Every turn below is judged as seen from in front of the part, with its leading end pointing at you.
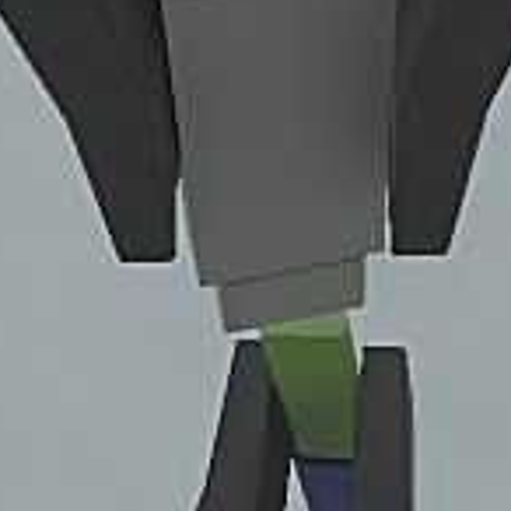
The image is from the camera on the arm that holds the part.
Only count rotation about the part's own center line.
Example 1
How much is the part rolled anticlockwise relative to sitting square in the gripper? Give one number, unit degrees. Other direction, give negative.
-12
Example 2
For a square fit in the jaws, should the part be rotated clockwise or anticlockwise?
anticlockwise
